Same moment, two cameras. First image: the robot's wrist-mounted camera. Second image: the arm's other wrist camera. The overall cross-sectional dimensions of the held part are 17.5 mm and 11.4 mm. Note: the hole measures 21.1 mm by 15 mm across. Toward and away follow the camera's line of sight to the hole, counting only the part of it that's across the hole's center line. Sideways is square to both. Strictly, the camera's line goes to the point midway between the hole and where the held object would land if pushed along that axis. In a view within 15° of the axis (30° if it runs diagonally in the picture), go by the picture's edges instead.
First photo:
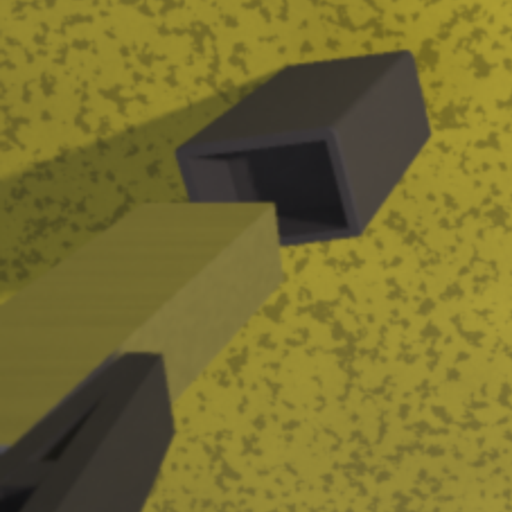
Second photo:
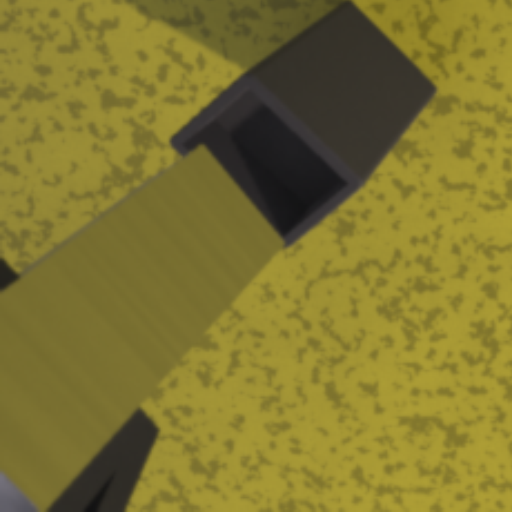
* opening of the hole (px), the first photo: [269, 193]
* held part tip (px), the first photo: [214, 242]
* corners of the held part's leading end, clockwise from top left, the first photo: [143, 203], [274, 203], [284, 280], [155, 280]
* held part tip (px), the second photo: [212, 215]

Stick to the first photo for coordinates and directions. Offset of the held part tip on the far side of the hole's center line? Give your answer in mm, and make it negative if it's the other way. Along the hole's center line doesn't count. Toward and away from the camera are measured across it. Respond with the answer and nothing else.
-1
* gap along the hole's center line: 16 mm
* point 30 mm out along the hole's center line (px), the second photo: [141, 281]
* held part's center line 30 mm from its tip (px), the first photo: [51, 387]

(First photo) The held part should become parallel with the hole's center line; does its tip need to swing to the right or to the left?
left

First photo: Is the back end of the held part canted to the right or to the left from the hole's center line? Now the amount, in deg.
left, 2 degrees

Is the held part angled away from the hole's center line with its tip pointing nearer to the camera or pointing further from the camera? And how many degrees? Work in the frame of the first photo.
0 degrees
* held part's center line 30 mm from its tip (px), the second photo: [51, 358]
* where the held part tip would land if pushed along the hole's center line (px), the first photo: [267, 188]
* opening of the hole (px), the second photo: [265, 164]
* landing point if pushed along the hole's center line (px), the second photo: [269, 161]

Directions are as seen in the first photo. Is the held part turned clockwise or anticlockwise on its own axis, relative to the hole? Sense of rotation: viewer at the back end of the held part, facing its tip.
clockwise

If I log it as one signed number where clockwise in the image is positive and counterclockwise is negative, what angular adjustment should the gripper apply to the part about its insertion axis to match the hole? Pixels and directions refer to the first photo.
-7°
